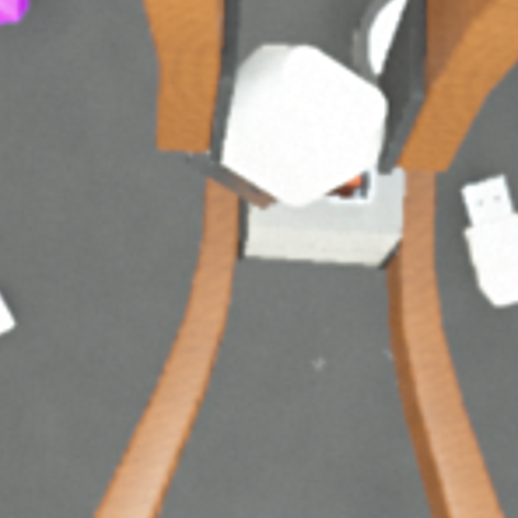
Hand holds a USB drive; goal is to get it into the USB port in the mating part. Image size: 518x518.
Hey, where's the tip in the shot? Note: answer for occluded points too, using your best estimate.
(231, 172)
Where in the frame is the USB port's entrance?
(329, 181)
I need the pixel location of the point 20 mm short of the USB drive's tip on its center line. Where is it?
(281, 133)
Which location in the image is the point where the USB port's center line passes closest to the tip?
(355, 124)
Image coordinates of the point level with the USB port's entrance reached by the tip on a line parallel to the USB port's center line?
(224, 223)
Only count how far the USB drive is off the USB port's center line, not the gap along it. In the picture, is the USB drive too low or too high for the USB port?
It's too low in the picture.
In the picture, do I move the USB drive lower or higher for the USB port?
Move it higher in the picture.
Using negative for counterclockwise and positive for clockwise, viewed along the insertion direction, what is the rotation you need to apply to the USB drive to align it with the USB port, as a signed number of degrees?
-25°
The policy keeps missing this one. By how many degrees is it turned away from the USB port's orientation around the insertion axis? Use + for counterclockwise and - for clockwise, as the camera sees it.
-25°
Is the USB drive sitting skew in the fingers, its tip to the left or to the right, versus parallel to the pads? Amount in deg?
12° left
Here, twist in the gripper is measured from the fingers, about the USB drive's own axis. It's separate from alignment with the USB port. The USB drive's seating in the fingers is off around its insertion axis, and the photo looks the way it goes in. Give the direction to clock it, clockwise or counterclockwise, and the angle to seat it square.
counterclockwise, 24°
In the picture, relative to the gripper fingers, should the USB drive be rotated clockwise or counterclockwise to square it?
It should be rotated counterclockwise.
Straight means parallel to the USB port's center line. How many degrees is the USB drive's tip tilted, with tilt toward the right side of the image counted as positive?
-14°
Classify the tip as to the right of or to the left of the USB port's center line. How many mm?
15.8 mm left
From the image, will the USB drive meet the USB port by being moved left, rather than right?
No
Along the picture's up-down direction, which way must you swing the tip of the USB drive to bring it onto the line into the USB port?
Downward
